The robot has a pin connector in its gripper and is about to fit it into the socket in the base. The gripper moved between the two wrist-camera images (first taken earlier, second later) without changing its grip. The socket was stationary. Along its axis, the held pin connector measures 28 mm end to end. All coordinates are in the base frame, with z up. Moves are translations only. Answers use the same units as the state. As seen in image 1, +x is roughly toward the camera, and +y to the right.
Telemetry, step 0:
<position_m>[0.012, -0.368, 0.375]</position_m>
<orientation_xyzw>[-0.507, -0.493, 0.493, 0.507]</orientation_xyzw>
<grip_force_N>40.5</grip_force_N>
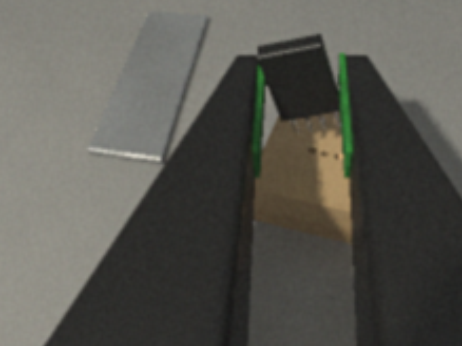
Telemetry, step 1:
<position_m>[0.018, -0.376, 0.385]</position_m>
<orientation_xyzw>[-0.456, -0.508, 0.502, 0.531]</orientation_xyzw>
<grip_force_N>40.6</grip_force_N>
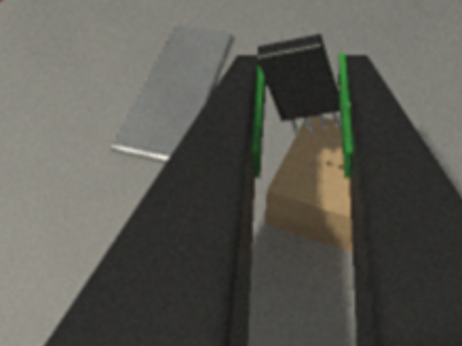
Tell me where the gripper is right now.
[0.018, -0.376, 0.385]
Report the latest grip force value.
40.6 N
